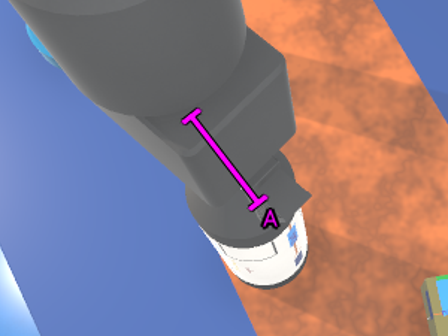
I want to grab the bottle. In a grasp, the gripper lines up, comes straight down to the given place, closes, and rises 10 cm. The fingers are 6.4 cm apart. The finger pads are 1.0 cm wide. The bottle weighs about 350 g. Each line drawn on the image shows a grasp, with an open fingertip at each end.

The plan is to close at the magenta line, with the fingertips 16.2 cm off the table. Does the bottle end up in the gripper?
Yes
